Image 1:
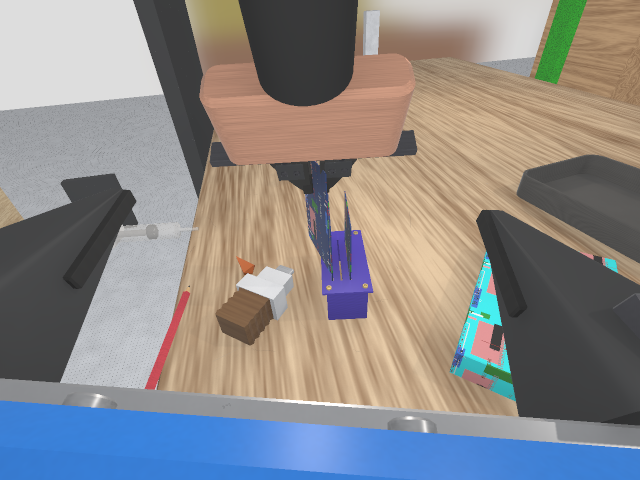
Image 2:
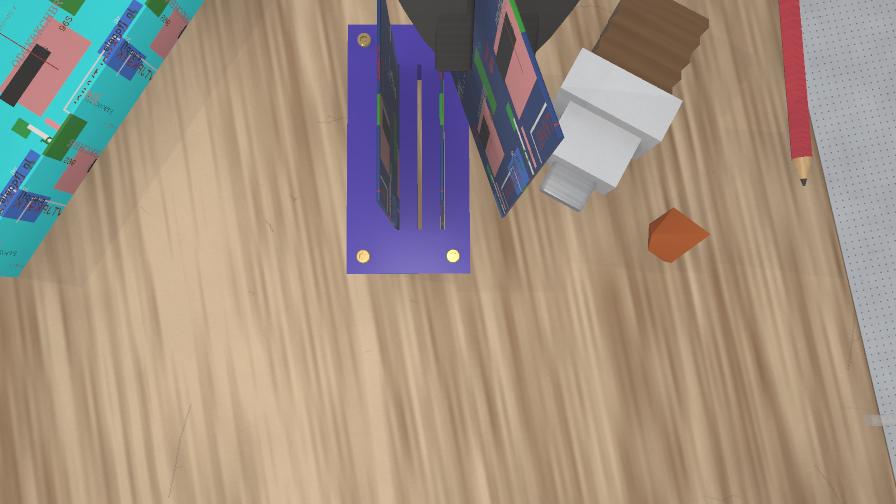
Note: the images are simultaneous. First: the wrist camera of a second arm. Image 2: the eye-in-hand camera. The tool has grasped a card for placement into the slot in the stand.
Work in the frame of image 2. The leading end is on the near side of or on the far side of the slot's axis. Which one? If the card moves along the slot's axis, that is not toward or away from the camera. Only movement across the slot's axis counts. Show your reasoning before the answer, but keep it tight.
Image 2: leading end at (474, 136), slot at (419, 146)
Image 1: leading end at (319, 252), slot at (339, 258)
Let g be the gap along the axis, d the offset away from image 2's camera, and s the offset to the right in image 2
s ≈ 17.3 mm
In image 2 it looks 0.5 mm out along the axis: 0.27 g + 0.95 d - 0.17 s = 0.5
In image 1 it looks 5.2 mm out along the axis: 0.76 g - 0.65 d - 0.02 s = 5.2
Solving: g = 8.4 mm, d = 1.2 mm
So: Far side
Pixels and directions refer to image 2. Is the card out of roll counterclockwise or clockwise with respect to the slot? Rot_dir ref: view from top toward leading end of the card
Counterclockwise
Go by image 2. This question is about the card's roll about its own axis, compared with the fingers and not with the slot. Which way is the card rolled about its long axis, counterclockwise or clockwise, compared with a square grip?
Counterclockwise
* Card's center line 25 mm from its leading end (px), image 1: (317, 229)
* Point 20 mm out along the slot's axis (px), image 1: (338, 240)
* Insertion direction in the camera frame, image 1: [0.05, 0.80, 0.60]
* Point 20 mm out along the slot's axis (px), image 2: (416, 127)
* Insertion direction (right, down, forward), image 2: [0.00, 0.07, 1.00]
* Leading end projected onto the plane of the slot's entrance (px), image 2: (473, 143)
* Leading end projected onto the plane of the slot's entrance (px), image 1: (319, 260)
